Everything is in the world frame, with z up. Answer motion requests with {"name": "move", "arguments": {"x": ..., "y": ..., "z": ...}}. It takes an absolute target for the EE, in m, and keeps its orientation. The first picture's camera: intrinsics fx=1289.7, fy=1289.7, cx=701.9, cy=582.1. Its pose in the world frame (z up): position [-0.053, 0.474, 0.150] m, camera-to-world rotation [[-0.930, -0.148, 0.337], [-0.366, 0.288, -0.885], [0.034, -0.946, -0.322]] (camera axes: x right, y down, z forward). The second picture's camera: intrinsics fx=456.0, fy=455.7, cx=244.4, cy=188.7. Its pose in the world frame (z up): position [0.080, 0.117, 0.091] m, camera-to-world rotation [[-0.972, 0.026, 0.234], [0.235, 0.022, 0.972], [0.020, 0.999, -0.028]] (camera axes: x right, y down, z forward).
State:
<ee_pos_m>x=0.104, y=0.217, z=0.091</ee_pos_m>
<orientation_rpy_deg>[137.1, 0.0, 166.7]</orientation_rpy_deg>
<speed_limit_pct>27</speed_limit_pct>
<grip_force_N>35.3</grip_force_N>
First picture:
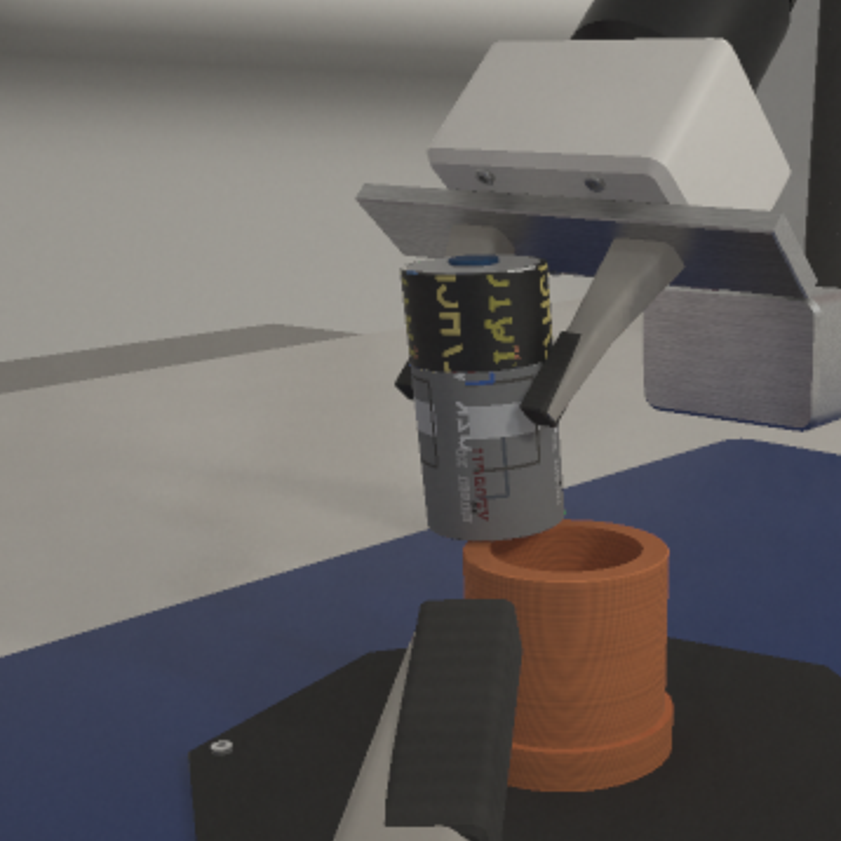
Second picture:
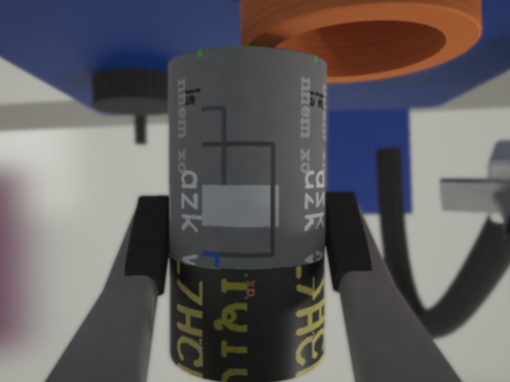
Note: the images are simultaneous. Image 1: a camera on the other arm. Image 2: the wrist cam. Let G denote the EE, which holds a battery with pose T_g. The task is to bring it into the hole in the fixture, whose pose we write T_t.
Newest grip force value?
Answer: 35.3 N
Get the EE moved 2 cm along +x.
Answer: {"name": "move", "arguments": {"x": 0.124, "y": 0.217, "z": 0.091}}
